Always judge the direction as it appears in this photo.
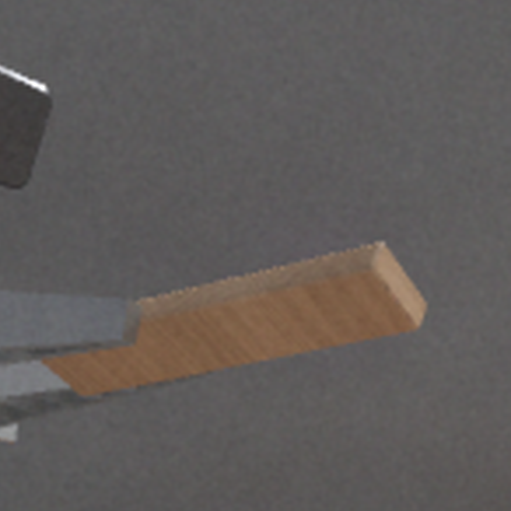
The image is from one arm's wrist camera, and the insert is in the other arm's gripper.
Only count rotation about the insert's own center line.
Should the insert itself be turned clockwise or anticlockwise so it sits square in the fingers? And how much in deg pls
anticlockwise, 25°
